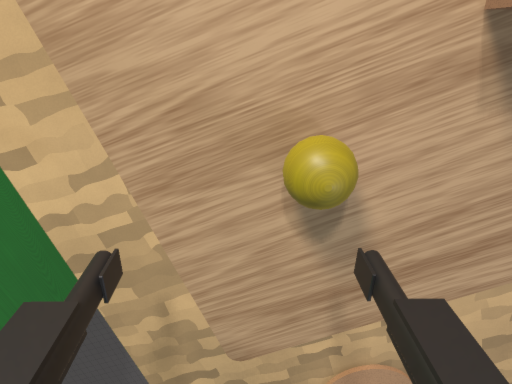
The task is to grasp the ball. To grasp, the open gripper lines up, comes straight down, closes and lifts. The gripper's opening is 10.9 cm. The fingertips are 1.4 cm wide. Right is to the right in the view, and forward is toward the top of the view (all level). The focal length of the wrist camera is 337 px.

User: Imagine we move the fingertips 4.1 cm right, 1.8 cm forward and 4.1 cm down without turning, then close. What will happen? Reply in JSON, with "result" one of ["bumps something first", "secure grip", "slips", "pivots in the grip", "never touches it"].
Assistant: {"result": "secure grip"}

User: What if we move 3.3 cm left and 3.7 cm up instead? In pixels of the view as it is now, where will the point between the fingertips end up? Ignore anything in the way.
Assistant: (150, 323)

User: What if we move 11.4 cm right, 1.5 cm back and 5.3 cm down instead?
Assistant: (419, 225)

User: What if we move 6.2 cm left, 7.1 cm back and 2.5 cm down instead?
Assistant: (141, 332)

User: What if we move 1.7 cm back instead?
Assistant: (241, 289)

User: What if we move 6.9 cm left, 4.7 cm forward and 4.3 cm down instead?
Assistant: (105, 138)

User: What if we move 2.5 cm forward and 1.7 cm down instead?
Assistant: (239, 195)

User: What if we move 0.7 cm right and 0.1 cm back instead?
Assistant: (254, 262)

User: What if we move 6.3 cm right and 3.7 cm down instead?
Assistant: (351, 218)
